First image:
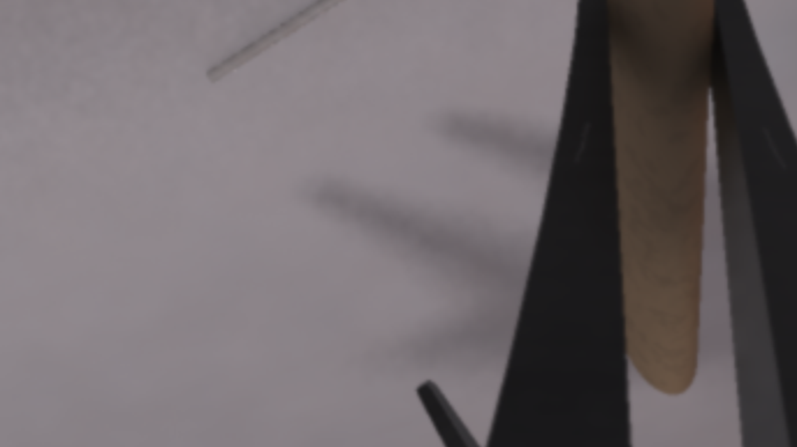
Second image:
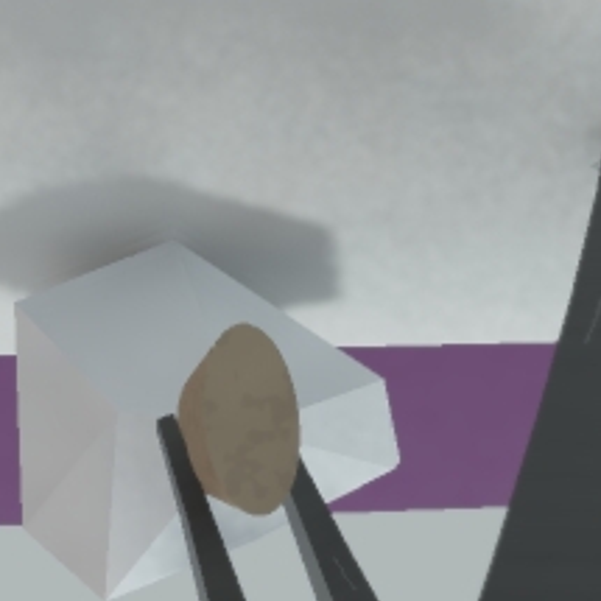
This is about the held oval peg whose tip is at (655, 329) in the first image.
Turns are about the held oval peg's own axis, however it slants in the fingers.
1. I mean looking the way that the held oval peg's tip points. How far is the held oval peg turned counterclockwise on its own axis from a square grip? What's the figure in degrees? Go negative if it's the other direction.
14
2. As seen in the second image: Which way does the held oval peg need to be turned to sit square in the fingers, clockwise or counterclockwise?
Counterclockwise
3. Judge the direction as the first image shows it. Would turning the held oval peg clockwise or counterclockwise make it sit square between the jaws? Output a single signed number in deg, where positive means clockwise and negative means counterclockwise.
14
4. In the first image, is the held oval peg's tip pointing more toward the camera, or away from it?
Away
